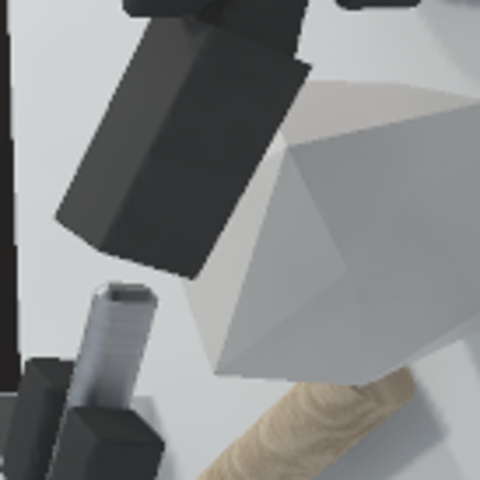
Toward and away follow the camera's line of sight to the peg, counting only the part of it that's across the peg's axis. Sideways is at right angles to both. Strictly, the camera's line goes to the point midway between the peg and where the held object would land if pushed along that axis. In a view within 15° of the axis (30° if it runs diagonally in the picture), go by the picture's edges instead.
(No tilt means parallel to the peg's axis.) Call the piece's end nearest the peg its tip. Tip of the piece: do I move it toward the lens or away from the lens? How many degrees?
Away from the lens, 7°
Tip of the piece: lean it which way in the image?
Right
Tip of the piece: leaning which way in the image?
Left
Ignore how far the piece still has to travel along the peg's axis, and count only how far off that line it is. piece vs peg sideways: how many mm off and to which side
1.6 mm, left
